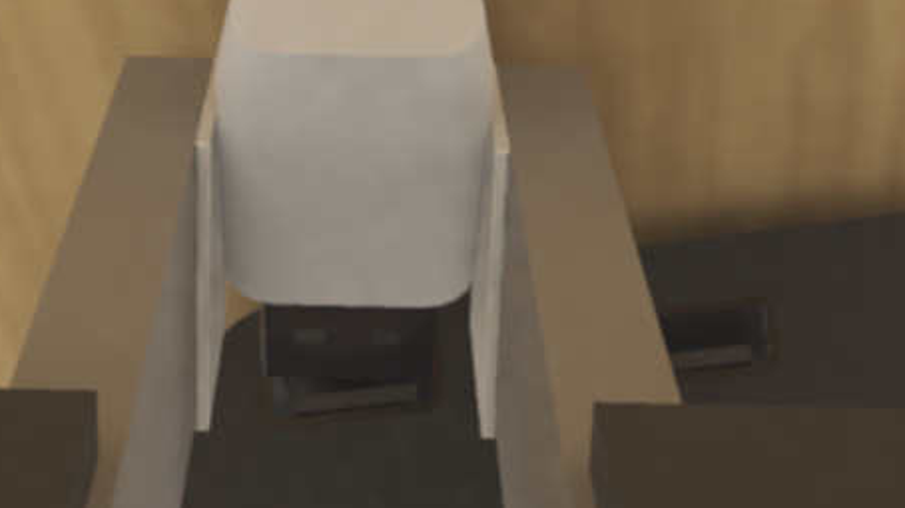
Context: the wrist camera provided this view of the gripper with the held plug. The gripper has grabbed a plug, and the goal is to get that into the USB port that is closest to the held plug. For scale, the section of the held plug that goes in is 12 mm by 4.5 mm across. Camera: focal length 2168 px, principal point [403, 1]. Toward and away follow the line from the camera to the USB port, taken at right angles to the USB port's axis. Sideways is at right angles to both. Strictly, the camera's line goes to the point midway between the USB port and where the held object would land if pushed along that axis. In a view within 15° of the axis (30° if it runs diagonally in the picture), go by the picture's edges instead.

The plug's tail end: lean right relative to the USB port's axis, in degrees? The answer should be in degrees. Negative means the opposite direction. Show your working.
Tip at [347, 353]
30 mm back along its center line: [354, 88]
If it were straight, that would be at [228, 101]
The difference has a component of 118.9 px right
At about 16.2 px/mm, that's 118.9 / 16.2 = 7.3 mm
Its tail end leans asin(7.3 / 30) = 14° that way, so its tip points left
=> 14

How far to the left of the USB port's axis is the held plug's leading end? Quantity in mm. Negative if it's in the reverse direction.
-0.6

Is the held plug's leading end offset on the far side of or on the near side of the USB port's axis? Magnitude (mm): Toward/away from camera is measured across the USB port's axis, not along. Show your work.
Tip at [347, 353], USB port at [351, 382]
Gap along the axis ≈ 8.2 mm
Pushed straight in, it lands at [374, 410]
Its miss has a component of 34.3 px to the near side
Scale that way ≈ 11.2 px/mm
Offset = 34.3 / 11.2 = 3.1 mm
=> 3.1 mm to the near side
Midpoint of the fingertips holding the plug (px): [351, 192]
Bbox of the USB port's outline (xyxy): [271, 344, 432, 420]
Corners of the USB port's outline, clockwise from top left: [273, 363], [432, 344], [432, 402], [271, 420]
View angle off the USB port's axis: 34°
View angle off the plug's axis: 33°
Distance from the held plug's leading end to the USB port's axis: 3.1 mm
